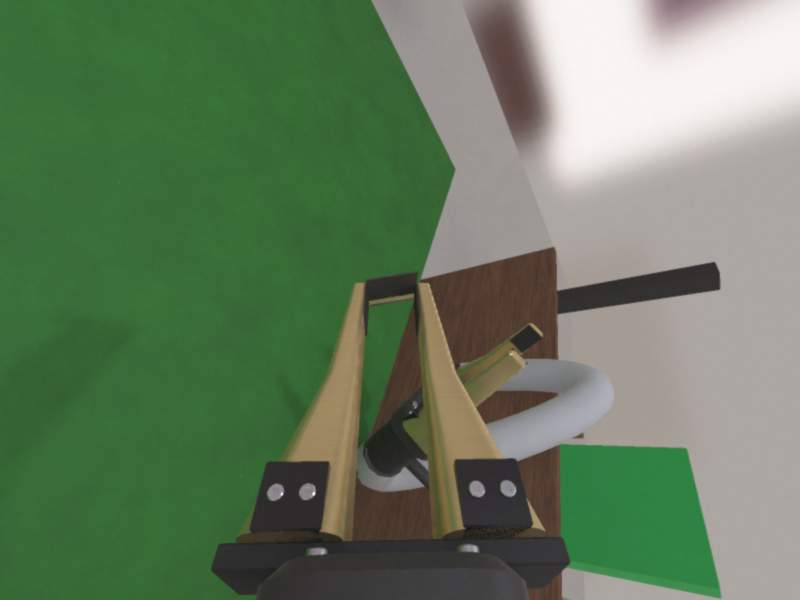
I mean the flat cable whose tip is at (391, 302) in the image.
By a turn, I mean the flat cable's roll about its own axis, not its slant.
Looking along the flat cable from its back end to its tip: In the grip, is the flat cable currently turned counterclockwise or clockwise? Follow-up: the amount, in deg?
10° counterclockwise

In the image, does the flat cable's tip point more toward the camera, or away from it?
away
